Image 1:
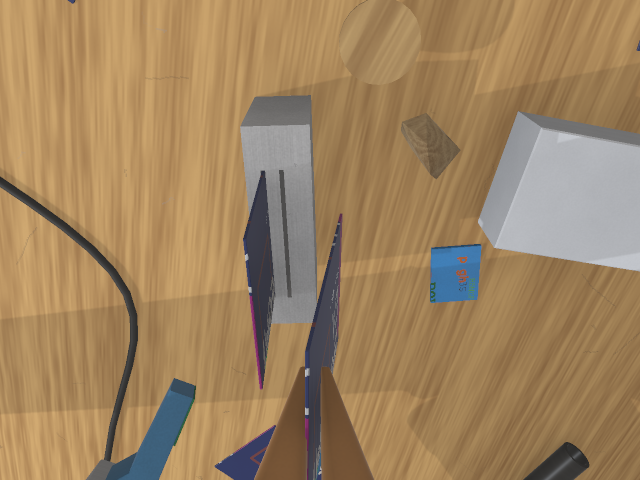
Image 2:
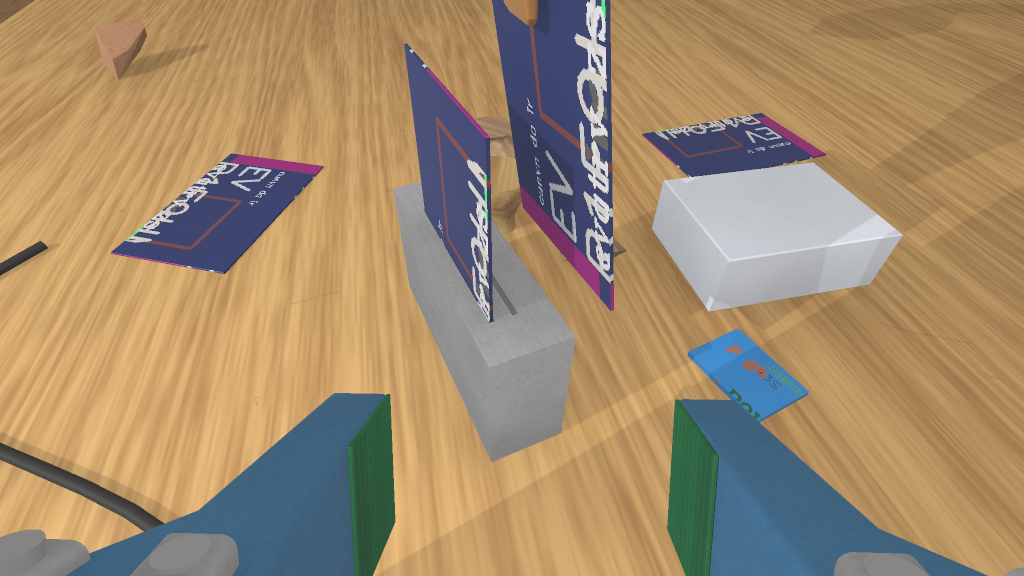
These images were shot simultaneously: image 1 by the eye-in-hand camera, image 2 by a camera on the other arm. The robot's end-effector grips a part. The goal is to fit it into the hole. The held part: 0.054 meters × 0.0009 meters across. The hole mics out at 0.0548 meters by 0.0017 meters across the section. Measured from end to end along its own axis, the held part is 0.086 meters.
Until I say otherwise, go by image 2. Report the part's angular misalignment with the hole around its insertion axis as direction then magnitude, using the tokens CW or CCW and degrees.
CW 2
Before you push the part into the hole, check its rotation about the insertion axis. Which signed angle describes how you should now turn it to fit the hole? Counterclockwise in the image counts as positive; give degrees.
+2°
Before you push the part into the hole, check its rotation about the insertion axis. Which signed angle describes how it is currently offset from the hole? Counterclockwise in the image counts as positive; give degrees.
-2°
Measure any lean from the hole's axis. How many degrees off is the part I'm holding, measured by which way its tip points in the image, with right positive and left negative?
9°
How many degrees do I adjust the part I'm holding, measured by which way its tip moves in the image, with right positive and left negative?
-9°
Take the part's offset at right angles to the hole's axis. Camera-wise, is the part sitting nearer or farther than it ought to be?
nearer
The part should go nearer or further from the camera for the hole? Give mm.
Further, 5.2 mm.
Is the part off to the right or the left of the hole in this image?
The right
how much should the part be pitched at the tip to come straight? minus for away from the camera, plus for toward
-2°
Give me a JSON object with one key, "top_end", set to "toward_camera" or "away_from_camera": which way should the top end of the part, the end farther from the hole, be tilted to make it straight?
{"top_end": "toward_camera"}
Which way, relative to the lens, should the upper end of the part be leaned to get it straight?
Toward the lens
